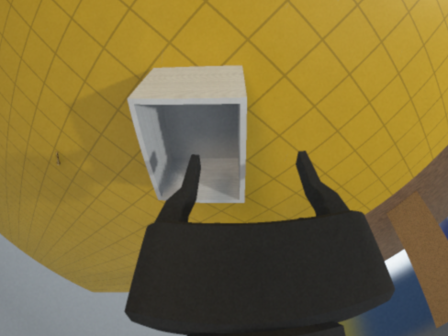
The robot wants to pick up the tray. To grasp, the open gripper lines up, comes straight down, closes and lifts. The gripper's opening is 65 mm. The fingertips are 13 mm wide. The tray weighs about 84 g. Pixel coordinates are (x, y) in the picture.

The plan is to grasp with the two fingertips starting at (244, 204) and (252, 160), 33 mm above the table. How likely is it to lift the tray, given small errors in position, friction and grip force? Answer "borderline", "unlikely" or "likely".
unlikely
